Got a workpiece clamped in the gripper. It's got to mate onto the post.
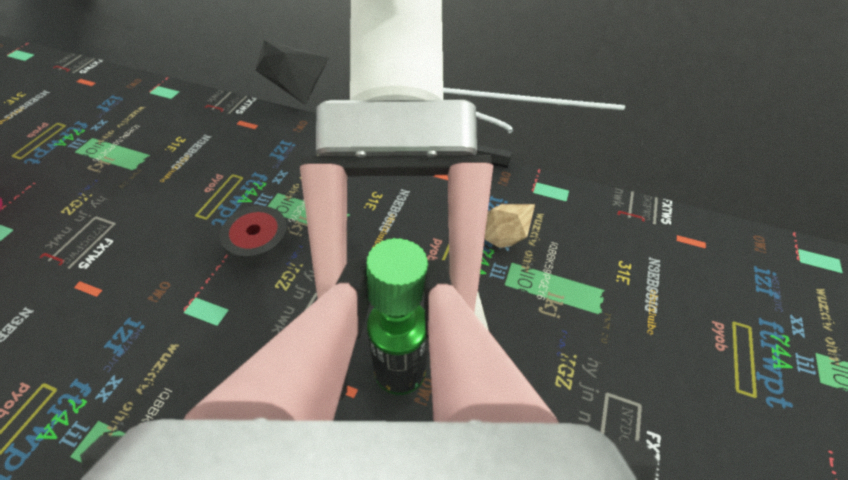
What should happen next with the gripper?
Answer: Swing the workpiece's rear end 4.1° to the left and 3.9° toward the viewer, pivoting on its bottom. Shift the workpiece 11.6 mm away from the viewer. Then push it straight on.

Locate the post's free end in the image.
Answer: (396, 305)

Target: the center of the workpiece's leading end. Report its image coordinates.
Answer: (395, 292)

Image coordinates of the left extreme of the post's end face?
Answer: (379, 306)

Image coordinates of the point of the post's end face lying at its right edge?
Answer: (414, 304)

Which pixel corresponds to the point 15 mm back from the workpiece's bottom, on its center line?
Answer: (396, 268)

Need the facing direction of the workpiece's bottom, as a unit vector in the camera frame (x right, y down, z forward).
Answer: [-0.07, 0.67, 0.74]

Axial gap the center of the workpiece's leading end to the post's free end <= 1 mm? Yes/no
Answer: No

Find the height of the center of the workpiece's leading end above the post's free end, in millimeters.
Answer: 29.5 mm

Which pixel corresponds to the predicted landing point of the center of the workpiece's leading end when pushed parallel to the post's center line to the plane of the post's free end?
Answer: (397, 328)

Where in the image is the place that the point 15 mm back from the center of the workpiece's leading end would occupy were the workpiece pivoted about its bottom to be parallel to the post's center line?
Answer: (394, 271)

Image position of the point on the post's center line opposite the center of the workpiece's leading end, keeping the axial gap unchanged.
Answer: (395, 268)
